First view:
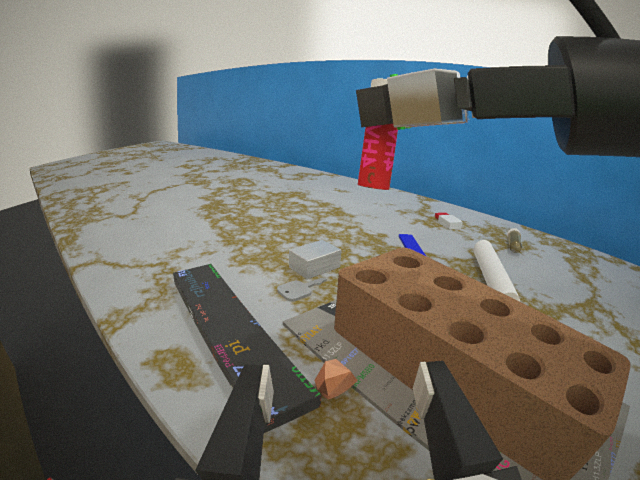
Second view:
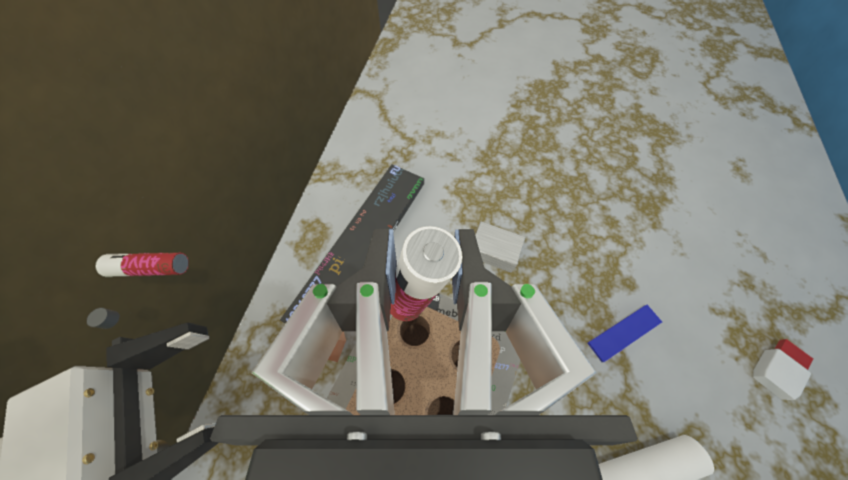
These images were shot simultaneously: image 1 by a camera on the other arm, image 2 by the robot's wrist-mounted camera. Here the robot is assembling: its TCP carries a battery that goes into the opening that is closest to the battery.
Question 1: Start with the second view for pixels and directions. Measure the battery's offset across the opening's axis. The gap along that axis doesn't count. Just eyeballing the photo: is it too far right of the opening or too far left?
It's too far left.

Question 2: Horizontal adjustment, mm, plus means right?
3.4 mm

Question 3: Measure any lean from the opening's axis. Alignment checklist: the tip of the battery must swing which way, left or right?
right

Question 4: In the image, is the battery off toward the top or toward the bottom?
Top

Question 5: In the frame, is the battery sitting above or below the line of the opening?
Above

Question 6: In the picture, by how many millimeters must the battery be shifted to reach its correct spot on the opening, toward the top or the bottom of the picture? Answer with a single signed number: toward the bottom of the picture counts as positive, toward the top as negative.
+4.7 mm
